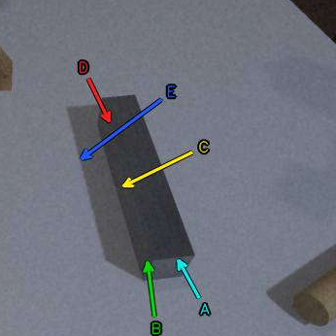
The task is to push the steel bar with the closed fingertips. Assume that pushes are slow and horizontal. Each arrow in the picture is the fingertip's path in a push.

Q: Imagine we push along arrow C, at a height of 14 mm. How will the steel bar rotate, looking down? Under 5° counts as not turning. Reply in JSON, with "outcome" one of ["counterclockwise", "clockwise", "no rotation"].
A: {"outcome": "counterclockwise"}
